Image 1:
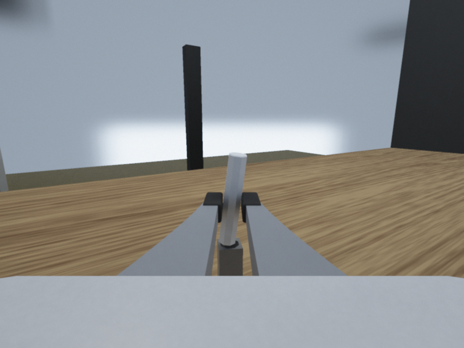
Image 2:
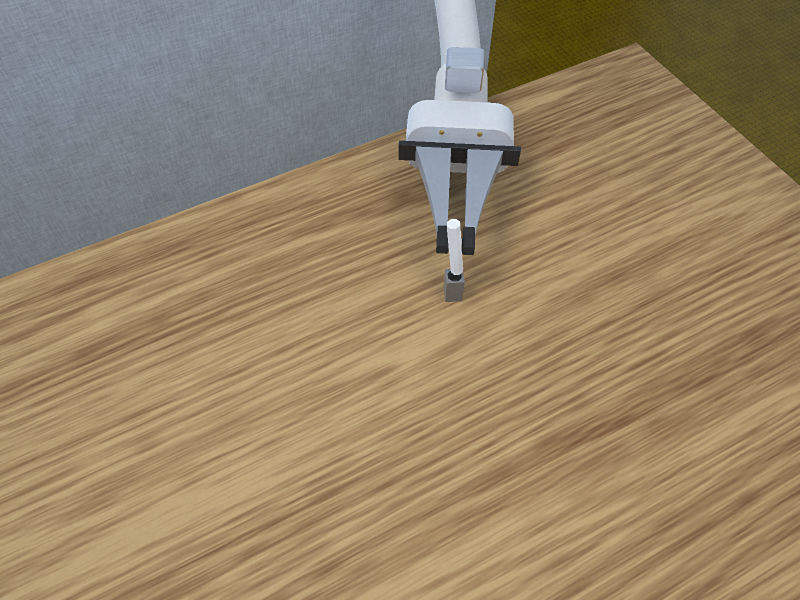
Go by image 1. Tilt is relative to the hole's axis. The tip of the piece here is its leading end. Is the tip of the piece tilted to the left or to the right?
The tip is tilted to the left.
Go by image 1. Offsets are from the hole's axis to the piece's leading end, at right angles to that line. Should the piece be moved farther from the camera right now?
Yes
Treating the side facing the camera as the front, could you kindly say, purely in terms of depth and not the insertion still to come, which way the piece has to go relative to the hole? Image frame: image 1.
Toward the back
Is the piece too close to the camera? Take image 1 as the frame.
Yes.
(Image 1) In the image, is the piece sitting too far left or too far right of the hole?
Left
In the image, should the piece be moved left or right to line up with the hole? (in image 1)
Right
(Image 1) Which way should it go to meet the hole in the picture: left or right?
Right
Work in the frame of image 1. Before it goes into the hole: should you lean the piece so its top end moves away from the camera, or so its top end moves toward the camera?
away
